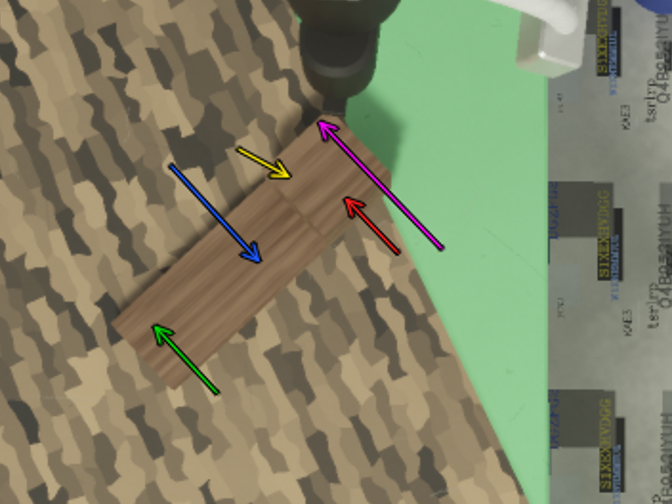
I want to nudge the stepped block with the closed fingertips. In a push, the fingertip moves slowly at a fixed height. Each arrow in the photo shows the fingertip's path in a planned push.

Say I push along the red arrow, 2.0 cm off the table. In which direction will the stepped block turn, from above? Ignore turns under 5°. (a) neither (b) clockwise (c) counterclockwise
c
